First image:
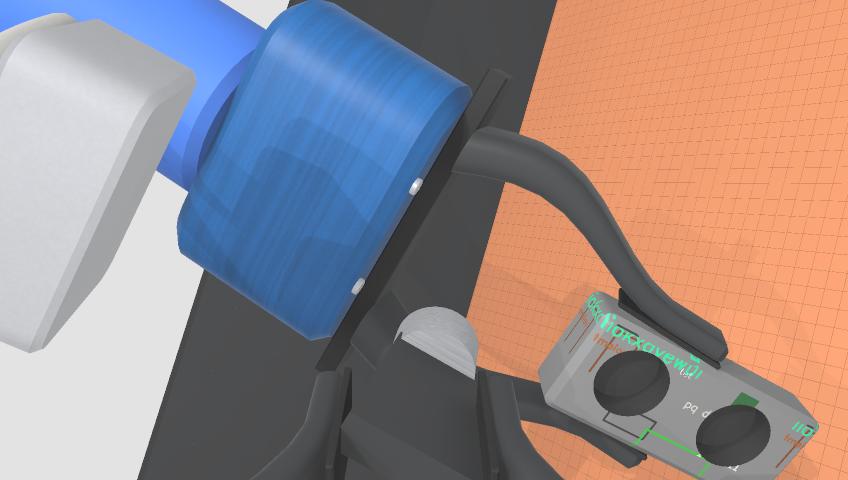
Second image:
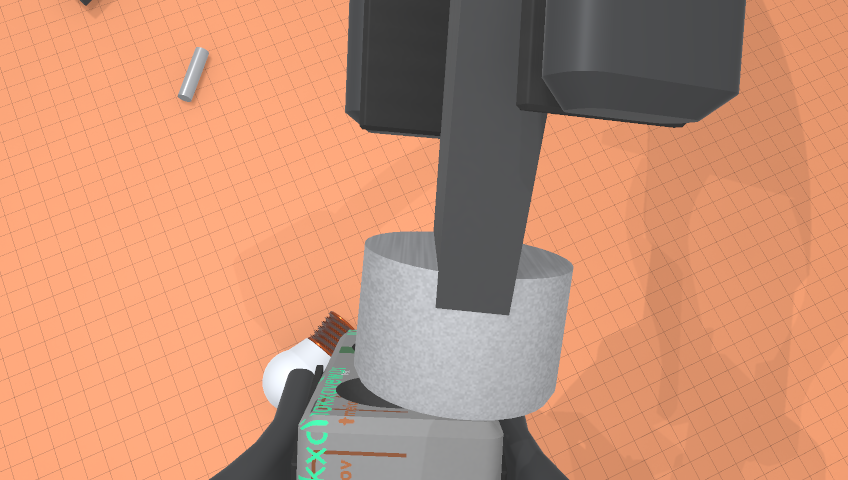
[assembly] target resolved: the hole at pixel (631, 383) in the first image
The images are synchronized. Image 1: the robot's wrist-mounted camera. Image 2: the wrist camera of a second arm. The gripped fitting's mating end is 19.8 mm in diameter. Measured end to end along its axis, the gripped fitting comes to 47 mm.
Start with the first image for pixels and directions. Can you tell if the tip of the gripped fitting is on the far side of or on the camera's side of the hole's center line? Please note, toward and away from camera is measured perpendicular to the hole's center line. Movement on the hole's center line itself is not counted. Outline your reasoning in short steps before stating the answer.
The first image: tip at (437, 342), hole at (631, 383)
The second image: tip at (453, 378), hole at (394, 390)
Let g be the gap along the axis, d the offset away from the first image's camera, and s the offset to the right in the first image
s ≈ -44.4 mm
In the first image it looks -26.3 mm out along the axis: 0.58 g + 0.8 d + 0.15 s = -26.3
In the second image it looks 1.4 mm out along the axis: 0.96 g + 0.19 d + 0.19 s = 1.4
Solving: g = 17.6 mm, d = -37.3 mm
So: Camera's side

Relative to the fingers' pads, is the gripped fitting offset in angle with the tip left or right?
Right

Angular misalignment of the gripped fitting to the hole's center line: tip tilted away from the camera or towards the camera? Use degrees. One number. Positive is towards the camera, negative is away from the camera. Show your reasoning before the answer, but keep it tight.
Tip at (437, 342)
30 mm back along its center line: (420, 413)
If it were straight, that would be at (439, 415)
The difference has a component of 5.6 px towards the camera
At about 4.3 px/mm, that's 5.6 / 4.3 = 1.3 mm
Its rear end leans asin(1.3 / 30) = 2° that way, so its tip points away from the camera
So: -2

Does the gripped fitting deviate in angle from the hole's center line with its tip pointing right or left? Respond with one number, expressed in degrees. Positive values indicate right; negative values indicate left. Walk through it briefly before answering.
Tip at (437, 342)
30 mm back along its center line: (420, 413)
If it were straight, that would be at (439, 415)
The difference has a component of 17.9 px left
At about 4.92 px/mm, that's 17.9 / 4.92 = 3.6 mm
Its rear end leans asin(3.6 / 30) = 7° that way, so its tip points right
So: 7

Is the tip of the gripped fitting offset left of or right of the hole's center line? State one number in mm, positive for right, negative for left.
-44.4

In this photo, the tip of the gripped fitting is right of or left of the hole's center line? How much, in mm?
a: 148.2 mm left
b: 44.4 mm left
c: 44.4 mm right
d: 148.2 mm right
b
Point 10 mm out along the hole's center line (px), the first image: (641, 404)
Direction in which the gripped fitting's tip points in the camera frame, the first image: [0.13, -0.35, 0.93]
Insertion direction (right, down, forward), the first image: [0.00, -0.35, 0.94]
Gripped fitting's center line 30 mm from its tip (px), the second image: (490, 68)
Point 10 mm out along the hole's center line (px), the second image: (396, 335)
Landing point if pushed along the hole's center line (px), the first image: (436, 309)

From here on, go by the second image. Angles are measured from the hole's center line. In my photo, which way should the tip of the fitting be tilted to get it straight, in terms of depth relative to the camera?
Toward the camera

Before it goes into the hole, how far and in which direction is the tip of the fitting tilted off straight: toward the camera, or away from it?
7° away from the camera
